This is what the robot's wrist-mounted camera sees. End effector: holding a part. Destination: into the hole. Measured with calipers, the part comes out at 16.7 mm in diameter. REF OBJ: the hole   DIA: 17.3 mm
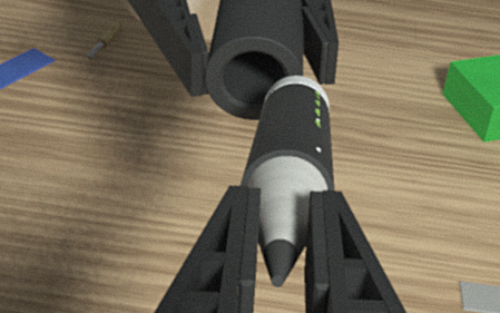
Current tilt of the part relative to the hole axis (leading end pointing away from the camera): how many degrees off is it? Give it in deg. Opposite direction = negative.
21
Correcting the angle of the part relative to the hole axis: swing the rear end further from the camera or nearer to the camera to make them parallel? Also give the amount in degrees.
21° further
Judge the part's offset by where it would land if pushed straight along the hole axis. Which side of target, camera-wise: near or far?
Near.
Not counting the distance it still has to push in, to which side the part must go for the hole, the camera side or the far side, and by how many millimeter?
To the far side, 1 mm.
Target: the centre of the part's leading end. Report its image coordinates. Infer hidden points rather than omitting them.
[296, 107]
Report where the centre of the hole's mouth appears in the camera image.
[254, 80]
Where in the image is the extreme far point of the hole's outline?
[253, 106]
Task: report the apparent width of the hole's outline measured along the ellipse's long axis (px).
63
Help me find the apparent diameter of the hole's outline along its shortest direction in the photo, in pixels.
53
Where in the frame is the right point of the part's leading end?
[325, 108]
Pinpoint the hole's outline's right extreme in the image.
[285, 82]
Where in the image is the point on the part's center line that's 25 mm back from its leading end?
[293, 132]
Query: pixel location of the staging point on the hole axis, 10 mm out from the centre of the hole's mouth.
[252, 101]
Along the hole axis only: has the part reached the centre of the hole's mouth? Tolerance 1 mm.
No
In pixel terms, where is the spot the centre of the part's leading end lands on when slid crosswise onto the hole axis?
[251, 108]
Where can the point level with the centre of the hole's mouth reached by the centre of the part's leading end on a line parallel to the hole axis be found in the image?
[296, 79]
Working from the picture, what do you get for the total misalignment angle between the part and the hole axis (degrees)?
21
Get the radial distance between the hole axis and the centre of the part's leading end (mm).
12
